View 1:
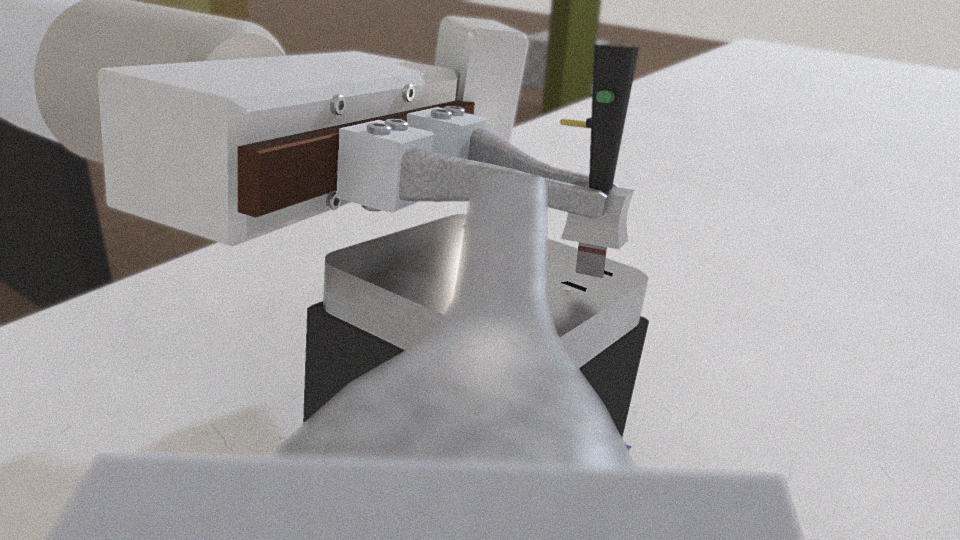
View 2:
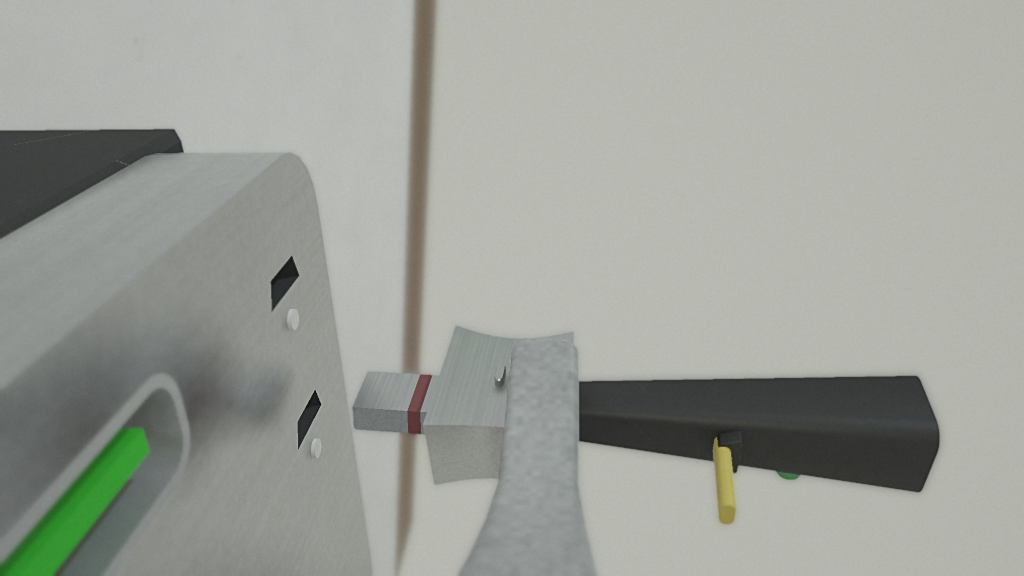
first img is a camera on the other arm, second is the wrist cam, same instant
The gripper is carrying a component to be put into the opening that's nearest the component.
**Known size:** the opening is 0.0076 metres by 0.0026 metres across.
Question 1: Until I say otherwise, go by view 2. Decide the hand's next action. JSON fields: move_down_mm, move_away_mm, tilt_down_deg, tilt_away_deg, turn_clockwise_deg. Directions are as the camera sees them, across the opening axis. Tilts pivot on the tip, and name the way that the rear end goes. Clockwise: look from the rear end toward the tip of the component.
{"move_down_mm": 2.1, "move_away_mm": -3.1, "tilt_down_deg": -3, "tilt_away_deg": 4, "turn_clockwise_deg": 10}
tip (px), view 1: (590, 274)
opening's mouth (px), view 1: (574, 285)
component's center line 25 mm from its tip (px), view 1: (601, 176)
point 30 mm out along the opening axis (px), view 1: (595, 172)
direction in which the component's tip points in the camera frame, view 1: [-0.06, 0.94, 0.33]
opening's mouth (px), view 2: (308, 415)
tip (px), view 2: (361, 396)
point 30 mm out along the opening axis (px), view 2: (605, 422)
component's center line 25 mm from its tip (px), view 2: (599, 412)
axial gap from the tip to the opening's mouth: 4.5 mm
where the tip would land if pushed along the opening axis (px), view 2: (319, 395)
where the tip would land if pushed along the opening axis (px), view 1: (587, 290)
